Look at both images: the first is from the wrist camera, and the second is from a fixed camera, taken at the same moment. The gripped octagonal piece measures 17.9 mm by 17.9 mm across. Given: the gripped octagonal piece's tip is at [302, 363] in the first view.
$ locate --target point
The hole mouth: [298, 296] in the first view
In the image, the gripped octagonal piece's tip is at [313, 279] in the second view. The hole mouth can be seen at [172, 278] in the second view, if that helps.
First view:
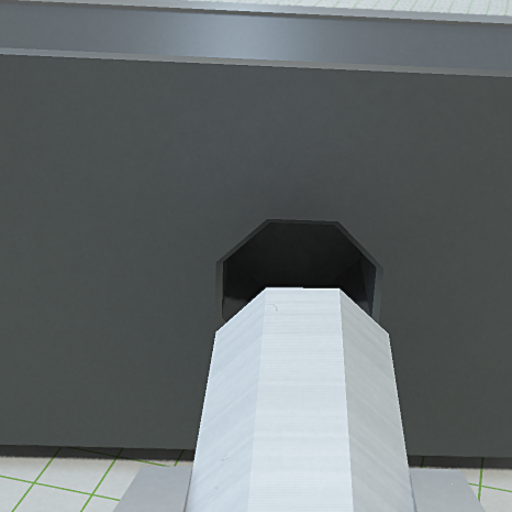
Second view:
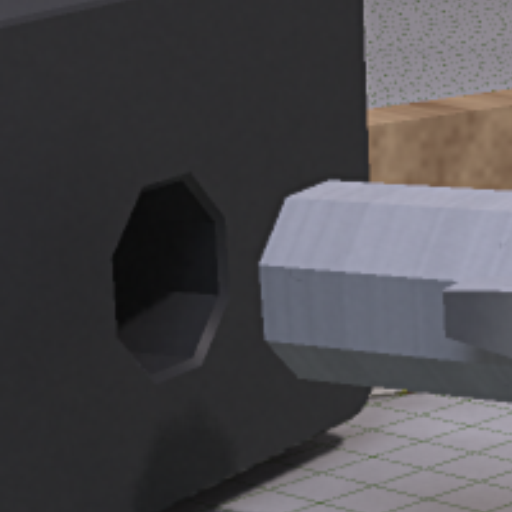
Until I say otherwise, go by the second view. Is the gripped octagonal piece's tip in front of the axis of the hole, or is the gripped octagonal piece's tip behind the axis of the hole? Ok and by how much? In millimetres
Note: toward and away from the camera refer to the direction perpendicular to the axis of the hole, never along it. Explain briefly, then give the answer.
The second view: leading end at [313, 279], hole at [172, 278]
The first view: leading end at [302, 363], hole at [298, 296]
Let g be the gap along the axis, d the offset away from the second view's camera, and s the offset downward in the second view
s ≈ -0.9 mm
In the second view it looks 13.6 mm out along the axis: 0.83 g + 0.56 d = 13.6
In the first view it looks 0.1 mm across the axis (right is positive): 0.94 d - 0.33 s = 0.1
Solving: g = 16.5 mm, d = -0.2 mm
So: in front, 0.2 mm
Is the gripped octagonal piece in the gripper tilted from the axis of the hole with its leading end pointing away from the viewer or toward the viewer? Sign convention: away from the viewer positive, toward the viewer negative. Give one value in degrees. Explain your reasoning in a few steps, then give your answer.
Leading end at [313, 279]
10 mm back along its center line: [403, 287]
If it were straight, that would be at [404, 286]
The difference has a component of 1.5 px toward the viewer
At about 5.23 px/mm, that's 1.5 / 5.23 = 0.3 mm
Its back end leans asin(0.3 / 10) = 2° that way, so its leading end points away from the viewer
So: 2
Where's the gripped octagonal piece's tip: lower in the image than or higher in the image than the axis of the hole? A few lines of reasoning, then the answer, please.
Leading end at [313, 279], hole at [172, 278]
Gap along the axis ≈ 16.7 mm
Pushed straight in, it lands at [172, 268]
Its miss has a component of 9.4 px toward the top of the picture
Scale that way ≈ 9.96 px/mm
Offset = 9.4 / 9.96 = 0.9 mm
So: higher
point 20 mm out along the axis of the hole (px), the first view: [302, 389]
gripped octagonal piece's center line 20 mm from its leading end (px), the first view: [300, 489]
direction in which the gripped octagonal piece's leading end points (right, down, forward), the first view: [0.00, -0.40, 0.92]
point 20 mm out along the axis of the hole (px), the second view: [343, 291]
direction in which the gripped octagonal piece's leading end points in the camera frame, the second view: [-0.77, -0.13, 0.62]
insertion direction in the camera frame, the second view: [-0.79, -0.12, 0.60]
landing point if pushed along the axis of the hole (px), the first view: [298, 288]
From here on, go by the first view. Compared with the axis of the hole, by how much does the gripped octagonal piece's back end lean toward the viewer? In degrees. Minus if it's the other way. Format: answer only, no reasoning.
0
